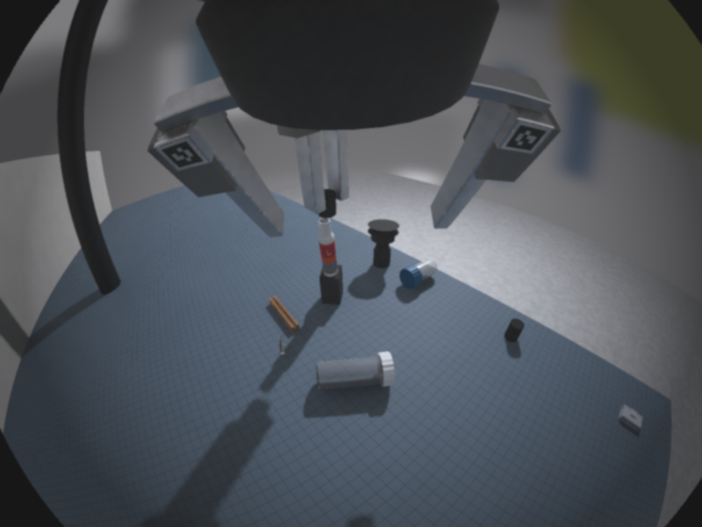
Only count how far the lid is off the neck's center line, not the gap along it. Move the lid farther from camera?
Yes
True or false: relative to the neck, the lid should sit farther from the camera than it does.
True
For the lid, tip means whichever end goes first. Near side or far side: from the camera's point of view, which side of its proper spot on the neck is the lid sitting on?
Near side
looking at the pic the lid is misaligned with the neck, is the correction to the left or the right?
to the left
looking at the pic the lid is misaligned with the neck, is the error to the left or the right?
to the right
